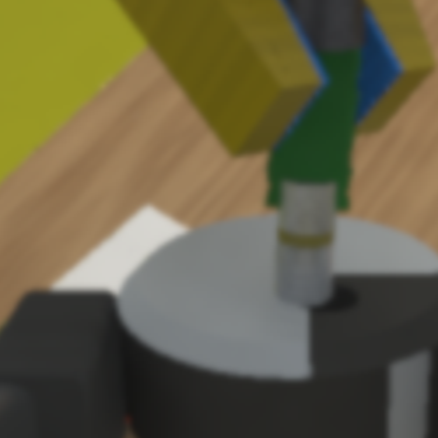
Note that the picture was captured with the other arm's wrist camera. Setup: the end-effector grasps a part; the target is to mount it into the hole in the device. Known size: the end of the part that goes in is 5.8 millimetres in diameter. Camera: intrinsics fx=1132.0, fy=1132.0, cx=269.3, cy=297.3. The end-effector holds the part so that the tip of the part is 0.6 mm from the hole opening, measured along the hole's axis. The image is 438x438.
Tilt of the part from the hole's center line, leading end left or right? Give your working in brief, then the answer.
Leading end at (302, 294)
20 mm back along its center line: (313, 99)
If it were straight, that would be at (302, 101)
The difference has a component of 11.2 px right
At about 10.7 px/mm, that's 11.2 / 10.7 = 1.0 mm
Its tail end leans asin(1.0 / 20) = 3° that way, so its leading end points left
So: left

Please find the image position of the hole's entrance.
(326, 297)

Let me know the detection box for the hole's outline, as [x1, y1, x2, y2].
[294, 283, 359, 311]

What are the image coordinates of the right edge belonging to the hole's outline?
(359, 297)

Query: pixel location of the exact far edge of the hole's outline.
(326, 283)

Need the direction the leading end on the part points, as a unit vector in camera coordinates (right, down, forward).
[-0.04, 0.91, 0.41]

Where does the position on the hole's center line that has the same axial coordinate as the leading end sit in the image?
(326, 291)
